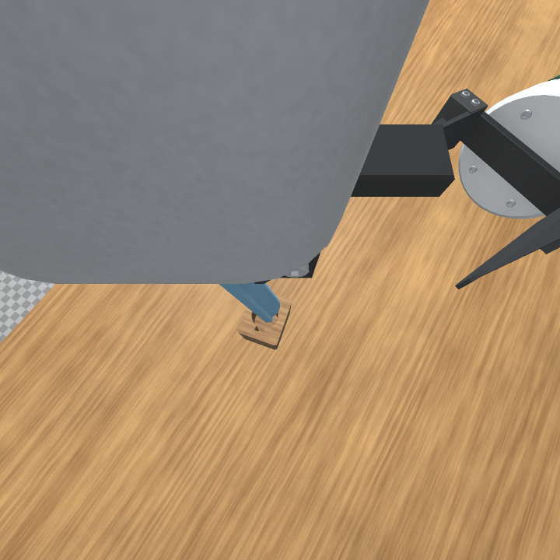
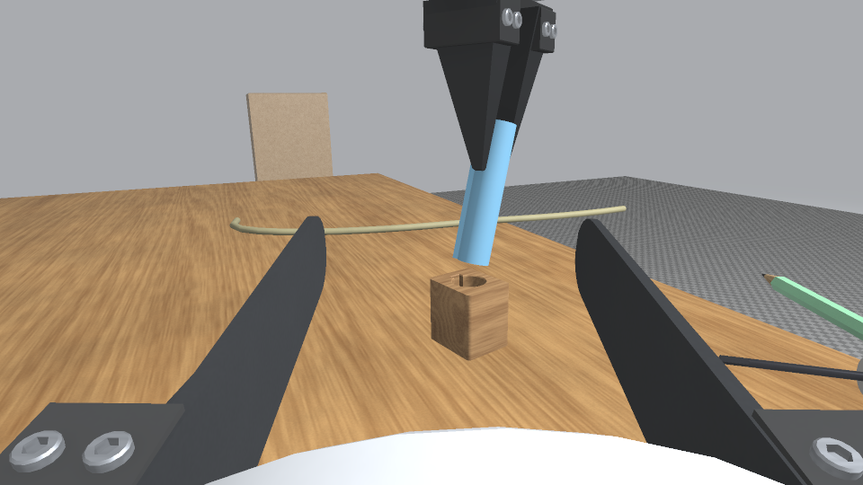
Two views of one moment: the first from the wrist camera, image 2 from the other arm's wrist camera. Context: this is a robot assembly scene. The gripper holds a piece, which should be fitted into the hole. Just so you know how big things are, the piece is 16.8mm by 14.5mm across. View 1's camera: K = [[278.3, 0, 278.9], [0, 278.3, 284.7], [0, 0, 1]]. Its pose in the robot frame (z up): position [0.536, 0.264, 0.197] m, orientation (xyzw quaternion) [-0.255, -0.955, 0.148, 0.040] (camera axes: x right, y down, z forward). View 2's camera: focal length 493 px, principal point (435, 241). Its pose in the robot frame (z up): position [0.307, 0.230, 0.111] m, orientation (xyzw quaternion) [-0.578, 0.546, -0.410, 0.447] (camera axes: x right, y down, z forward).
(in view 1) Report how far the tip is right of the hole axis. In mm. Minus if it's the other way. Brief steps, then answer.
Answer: Tip at (267, 306), hole at (264, 315)
Gap along the axis ≈ 10.4 mm
Pushed straight in, it lands at (268, 310)
Its miss has a component of 3.5 px right
Scale that way ≈ 1.65 px/mm
Offset = 3.5 / 1.65 = 2.1 mm
Answer: 2.1
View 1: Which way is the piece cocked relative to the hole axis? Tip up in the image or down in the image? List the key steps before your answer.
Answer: Tip at (267, 306)
30 mm back along its center line: (249, 287)
If it were straight, that would be at (265, 291)
The difference has a component of 4.4 px up in the image
At about 2.03 px/mm, that's 4.4 / 2.03 = 2.2 mm
Its top leans asin(2.2 / 30) = 4° that way, so its tip points down in the image
Answer: down
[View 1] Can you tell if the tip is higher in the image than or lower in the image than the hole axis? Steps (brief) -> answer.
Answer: Tip at (267, 306), hole at (264, 315)
Gap along the axis ≈ 10.4 mm
Pushed straight in, it lands at (268, 310)
Its miss has a component of 5.4 px up in the image
Scale that way ≈ 1.62 px/mm
Offset = 5.4 / 1.62 = 3.3 mm
Answer: higher
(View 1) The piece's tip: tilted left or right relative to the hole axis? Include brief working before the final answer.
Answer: Tip at (267, 306)
30 mm back along its center line: (249, 287)
If it were straight, that would be at (265, 291)
The difference has a component of 15.9 px left
At about 2.12 px/mm, that's 15.9 / 2.12 = 7.5 mm
Its top leans asin(7.5 / 30) = 14° that way, so its tip points right
Answer: right
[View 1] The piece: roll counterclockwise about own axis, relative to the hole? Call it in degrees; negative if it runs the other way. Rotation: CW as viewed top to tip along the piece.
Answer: 26
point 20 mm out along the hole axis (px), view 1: (263, 307)
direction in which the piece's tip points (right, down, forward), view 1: [0.25, 0.36, 0.90]
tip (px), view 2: (472, 262)
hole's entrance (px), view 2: (468, 280)
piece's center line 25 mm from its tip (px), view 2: (483, 208)
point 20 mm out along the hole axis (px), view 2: (468, 239)
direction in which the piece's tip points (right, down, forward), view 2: [-0.18, 0.98, 0.09]
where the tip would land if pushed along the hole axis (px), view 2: (472, 283)
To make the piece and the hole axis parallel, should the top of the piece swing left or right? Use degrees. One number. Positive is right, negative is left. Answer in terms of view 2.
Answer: -11
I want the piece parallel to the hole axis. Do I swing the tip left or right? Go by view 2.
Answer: right
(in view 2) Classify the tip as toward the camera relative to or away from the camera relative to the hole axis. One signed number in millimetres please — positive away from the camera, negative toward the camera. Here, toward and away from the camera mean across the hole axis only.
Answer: -3.5
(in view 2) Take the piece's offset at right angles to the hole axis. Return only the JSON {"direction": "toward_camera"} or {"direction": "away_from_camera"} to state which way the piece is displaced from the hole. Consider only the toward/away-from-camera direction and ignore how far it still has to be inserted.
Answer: {"direction": "toward_camera"}
